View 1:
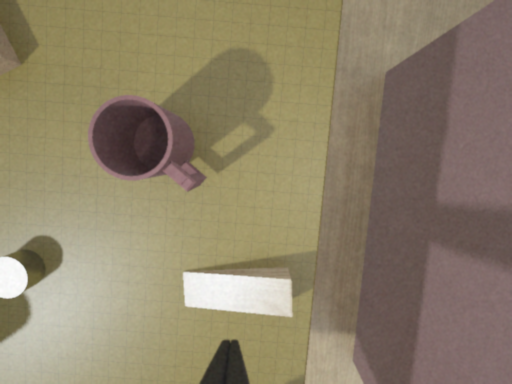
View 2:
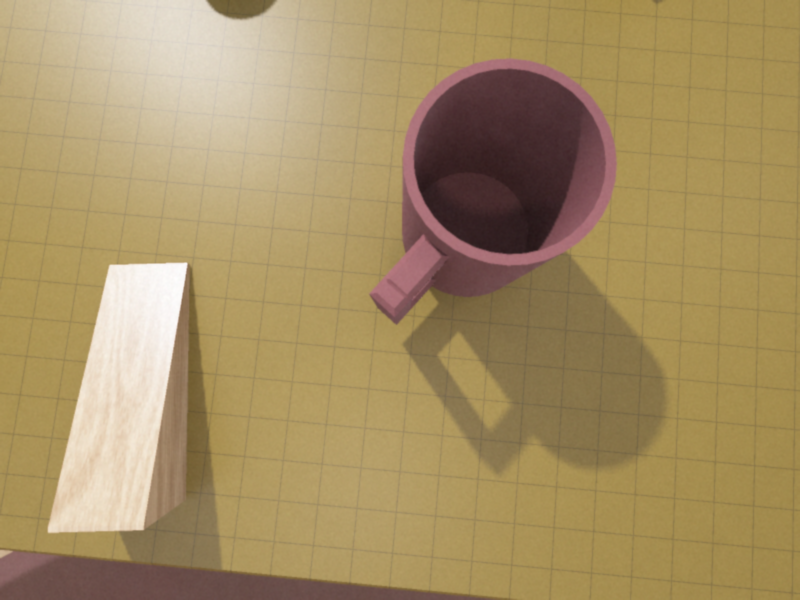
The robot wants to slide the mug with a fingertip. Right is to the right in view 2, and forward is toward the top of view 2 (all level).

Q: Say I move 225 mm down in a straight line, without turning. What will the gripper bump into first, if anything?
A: Nothing
